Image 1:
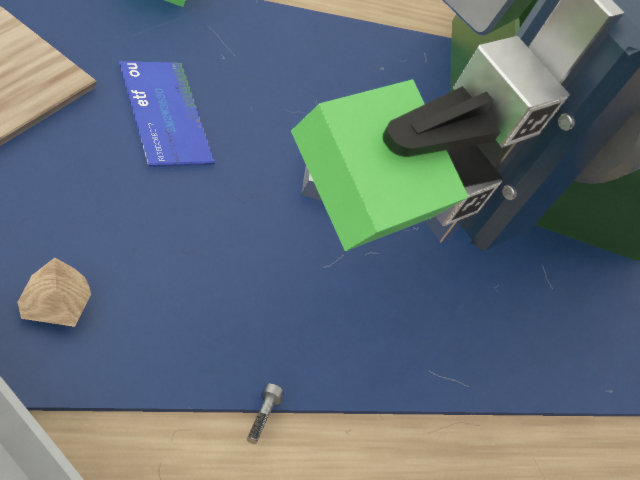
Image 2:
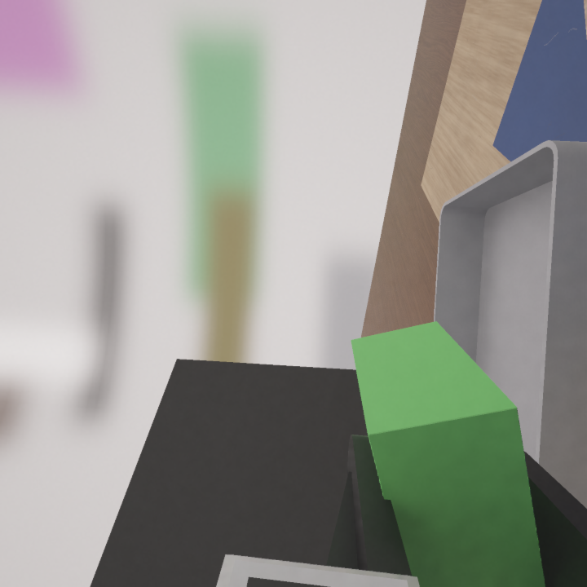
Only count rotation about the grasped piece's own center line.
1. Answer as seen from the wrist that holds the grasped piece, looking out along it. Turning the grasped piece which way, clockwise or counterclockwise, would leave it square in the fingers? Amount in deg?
17.6° clockwise
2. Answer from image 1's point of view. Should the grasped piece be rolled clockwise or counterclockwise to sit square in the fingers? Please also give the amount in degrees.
17.6° counterclockwise
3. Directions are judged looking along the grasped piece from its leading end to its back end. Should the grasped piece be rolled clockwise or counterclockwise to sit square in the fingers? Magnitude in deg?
17.6° counterclockwise
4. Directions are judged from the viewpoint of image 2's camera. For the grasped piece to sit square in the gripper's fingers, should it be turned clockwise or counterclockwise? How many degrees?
17.6° clockwise
